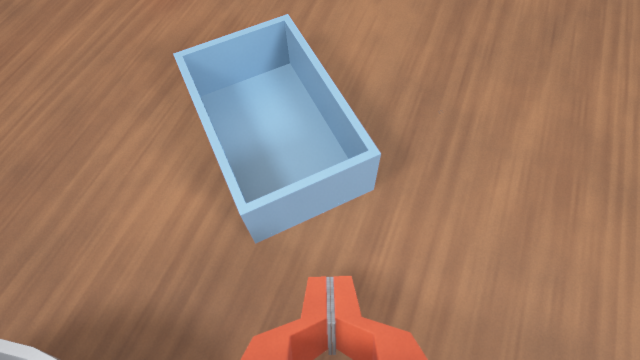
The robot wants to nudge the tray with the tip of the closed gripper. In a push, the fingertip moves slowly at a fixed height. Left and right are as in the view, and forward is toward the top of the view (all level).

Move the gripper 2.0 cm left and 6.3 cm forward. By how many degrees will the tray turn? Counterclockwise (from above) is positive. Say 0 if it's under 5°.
0
